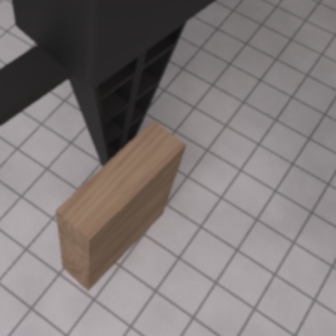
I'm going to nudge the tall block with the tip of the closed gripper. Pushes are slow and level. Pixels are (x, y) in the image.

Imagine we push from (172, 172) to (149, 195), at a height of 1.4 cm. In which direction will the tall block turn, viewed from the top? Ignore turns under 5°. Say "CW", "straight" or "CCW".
straight
